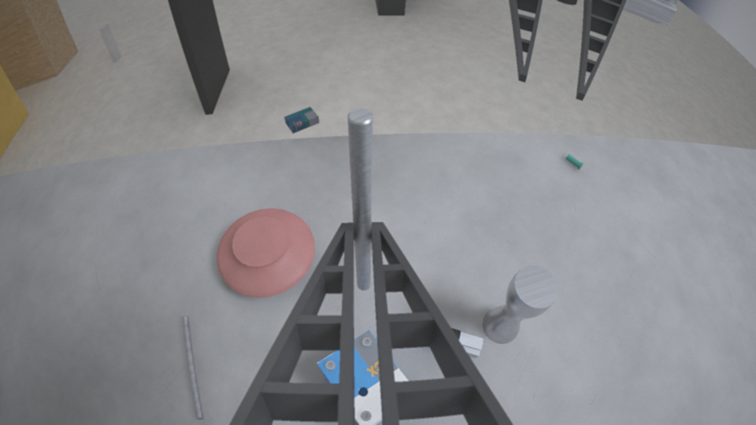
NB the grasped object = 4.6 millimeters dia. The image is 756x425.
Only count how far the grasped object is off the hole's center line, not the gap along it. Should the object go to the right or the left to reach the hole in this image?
The left
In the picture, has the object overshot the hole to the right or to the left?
It has overshot to the right.
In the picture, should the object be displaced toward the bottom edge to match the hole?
Yes
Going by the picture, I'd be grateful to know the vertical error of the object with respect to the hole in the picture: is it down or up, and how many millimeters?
Up, 23.1 mm
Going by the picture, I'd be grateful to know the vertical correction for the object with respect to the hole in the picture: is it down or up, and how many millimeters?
Down, 23.1 mm
